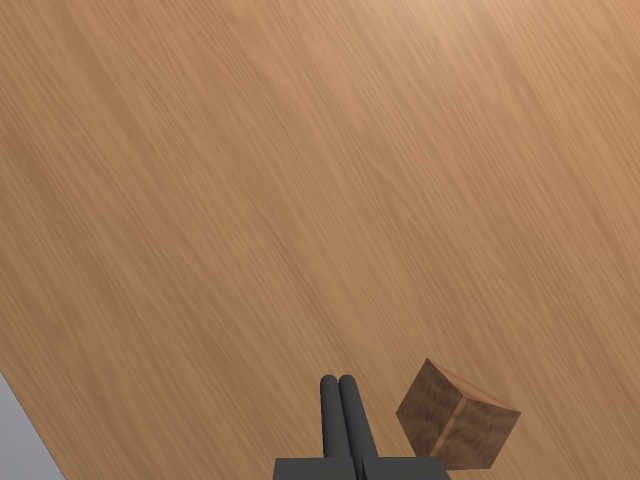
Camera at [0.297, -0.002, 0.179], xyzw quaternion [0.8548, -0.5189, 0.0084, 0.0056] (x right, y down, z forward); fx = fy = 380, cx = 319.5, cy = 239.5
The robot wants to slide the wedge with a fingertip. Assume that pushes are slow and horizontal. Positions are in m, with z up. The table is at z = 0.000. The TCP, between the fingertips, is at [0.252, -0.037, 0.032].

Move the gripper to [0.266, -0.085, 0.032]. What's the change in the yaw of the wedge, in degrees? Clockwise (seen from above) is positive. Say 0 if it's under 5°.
21
